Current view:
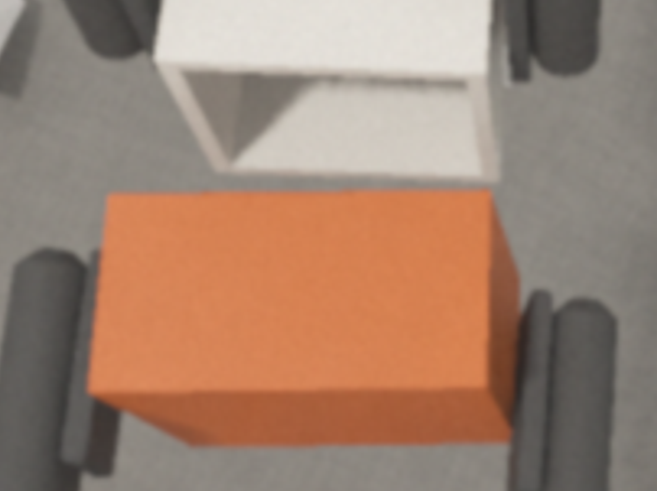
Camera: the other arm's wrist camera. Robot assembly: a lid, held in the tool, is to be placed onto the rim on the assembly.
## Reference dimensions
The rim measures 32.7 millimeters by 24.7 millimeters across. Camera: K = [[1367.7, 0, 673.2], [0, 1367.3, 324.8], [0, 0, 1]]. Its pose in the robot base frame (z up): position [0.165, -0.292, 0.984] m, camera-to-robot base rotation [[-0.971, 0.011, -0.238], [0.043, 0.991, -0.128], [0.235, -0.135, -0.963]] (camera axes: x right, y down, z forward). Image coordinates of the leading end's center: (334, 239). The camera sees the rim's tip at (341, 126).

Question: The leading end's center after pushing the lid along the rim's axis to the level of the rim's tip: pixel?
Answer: (345, 136)

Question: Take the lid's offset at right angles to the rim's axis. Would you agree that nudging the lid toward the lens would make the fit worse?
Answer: No

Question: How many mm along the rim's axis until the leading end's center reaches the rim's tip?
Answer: 12.3 mm

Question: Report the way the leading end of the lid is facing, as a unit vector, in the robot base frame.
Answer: [-0.06, -0.99, -0.13]

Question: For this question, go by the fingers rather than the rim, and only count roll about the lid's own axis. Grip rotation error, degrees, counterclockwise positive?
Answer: +12°

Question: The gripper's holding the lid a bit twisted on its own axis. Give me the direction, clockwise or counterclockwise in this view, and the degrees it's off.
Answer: Counterclockwise, 12°

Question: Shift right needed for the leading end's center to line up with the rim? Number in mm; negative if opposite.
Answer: -0.5

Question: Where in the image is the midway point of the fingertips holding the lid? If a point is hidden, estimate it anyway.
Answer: (331, 286)

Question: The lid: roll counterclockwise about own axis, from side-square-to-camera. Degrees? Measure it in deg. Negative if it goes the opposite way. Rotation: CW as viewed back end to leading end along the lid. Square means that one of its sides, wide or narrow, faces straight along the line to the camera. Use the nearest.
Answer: +14

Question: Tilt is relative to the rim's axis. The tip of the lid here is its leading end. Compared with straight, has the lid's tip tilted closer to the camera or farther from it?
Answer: Closer to the camera.

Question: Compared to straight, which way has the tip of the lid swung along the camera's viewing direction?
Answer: Toward the camera

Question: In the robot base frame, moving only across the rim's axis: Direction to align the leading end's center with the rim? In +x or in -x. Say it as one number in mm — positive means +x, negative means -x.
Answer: +0.4

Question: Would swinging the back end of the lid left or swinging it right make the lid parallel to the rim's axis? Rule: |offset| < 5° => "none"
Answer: none

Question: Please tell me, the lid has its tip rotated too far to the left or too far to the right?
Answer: Too far to the left.

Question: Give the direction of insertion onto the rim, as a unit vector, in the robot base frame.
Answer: [-0.10, -0.97, -0.21]

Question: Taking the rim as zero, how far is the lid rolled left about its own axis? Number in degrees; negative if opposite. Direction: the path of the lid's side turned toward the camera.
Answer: +3

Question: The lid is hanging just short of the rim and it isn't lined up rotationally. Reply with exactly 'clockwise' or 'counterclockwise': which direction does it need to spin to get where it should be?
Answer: clockwise

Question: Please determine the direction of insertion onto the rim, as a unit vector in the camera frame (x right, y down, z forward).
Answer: [0.01, -0.94, 0.35]

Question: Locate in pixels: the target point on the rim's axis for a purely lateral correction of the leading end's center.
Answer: (330, 230)

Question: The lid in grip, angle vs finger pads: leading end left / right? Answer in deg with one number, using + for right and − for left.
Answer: -3

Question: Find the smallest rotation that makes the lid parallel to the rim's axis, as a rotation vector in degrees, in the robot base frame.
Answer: [5, 0, -2]
